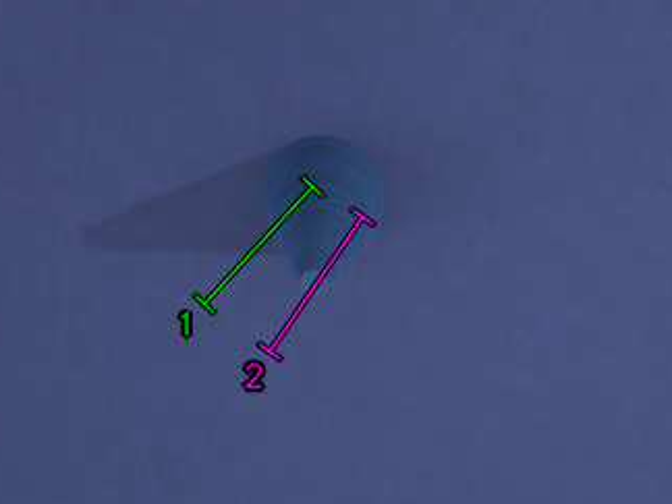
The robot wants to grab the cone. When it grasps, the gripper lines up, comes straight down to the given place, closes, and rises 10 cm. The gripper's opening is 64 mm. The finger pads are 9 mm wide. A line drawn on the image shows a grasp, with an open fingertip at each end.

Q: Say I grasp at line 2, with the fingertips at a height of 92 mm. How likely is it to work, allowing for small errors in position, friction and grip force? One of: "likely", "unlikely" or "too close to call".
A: likely
